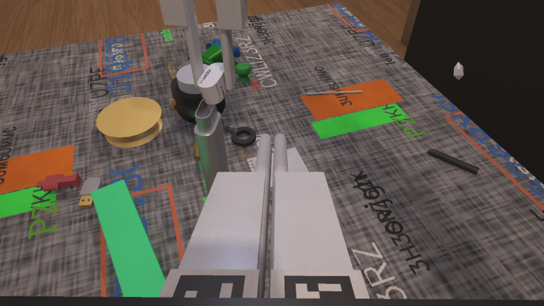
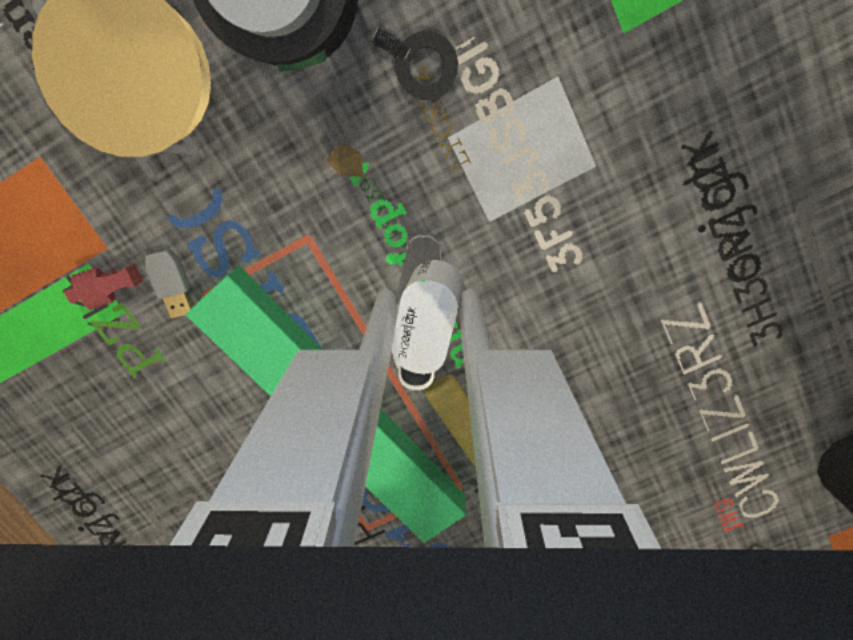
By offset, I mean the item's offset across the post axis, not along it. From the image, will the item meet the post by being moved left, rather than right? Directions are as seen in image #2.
Yes

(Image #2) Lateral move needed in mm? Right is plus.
-4 mm

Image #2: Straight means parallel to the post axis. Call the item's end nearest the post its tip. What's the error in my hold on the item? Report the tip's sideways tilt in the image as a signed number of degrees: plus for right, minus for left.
8°

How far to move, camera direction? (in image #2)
18 mm away from the camera.

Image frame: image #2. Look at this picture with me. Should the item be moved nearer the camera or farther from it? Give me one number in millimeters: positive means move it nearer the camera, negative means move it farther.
-18 mm

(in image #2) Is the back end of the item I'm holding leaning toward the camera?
No.

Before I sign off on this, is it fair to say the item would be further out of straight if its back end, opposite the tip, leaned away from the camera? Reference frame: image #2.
Yes

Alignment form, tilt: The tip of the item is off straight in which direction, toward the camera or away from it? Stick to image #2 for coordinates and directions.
The tip is off straight by 6° toward the camera.

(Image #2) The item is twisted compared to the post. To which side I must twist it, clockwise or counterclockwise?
Counterclockwise

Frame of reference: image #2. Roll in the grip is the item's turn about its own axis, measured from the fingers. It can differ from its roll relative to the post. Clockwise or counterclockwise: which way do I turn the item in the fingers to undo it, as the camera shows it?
counterclockwise

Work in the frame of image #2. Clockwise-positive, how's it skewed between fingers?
+12°
